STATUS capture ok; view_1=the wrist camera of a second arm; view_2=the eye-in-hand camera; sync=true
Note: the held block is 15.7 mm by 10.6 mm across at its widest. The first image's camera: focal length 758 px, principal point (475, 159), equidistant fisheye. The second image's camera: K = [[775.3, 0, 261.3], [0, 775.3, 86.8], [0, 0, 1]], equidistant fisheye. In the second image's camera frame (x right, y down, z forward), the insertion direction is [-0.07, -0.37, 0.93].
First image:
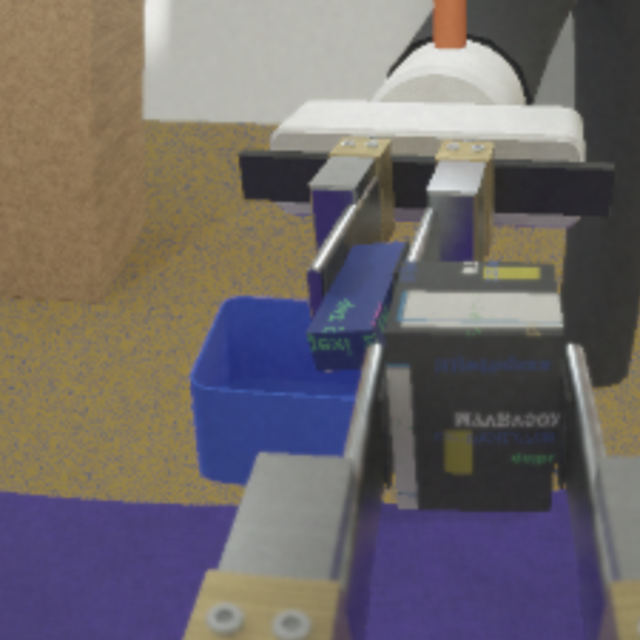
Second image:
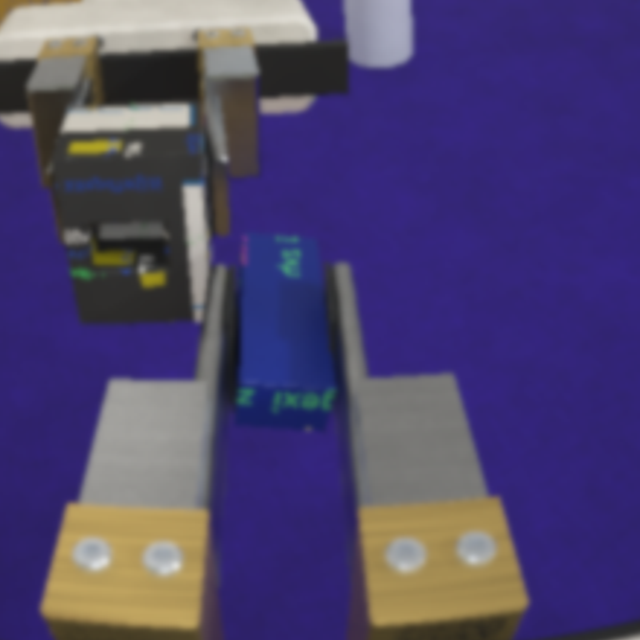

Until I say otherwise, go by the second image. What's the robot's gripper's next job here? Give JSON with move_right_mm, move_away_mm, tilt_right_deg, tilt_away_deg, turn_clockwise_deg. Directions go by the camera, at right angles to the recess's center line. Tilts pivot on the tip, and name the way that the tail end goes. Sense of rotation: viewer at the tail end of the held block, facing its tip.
{"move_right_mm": -32.6, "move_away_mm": -0.6, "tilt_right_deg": 4, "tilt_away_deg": 0, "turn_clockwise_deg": -8}
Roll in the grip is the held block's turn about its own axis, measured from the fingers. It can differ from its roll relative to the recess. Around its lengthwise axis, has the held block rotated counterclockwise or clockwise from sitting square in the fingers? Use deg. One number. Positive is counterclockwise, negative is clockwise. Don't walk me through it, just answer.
-8
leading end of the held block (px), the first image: (343, 351)
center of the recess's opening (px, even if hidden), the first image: (486, 352)
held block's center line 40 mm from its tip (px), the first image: (379, 270)
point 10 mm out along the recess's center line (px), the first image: (487, 328)
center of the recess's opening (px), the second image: (126, 248)
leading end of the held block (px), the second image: (277, 255)
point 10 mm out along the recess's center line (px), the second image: (123, 274)
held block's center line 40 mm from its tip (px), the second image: (282, 382)
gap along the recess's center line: 2 mm
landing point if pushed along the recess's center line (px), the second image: (276, 250)
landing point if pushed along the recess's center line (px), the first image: (341, 356)
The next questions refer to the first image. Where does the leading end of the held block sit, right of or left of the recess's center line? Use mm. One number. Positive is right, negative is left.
-31
